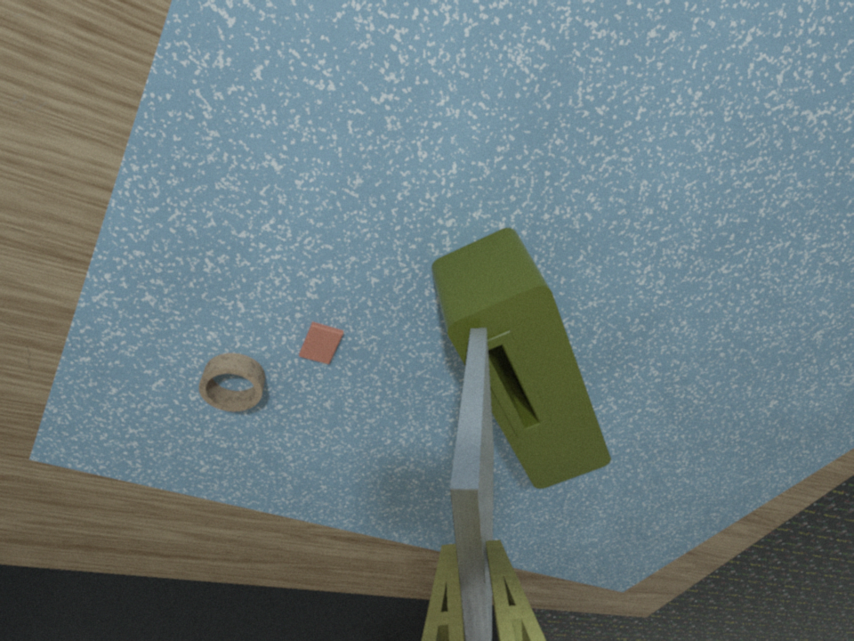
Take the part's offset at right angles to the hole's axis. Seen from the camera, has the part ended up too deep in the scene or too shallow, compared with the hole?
Too shallow
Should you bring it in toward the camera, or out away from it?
Out away from it
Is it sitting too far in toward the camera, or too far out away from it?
Too far in toward the camera
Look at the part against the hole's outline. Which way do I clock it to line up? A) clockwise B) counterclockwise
B
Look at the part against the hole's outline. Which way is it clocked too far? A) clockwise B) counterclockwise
A
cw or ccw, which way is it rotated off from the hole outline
cw
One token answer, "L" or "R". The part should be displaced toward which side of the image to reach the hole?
R
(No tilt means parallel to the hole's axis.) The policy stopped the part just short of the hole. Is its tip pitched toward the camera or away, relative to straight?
Its tip is pitched away from the camera.
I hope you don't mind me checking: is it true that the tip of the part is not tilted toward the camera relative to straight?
Yes
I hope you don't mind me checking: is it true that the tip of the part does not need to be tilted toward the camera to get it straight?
No
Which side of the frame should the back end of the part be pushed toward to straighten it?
Right
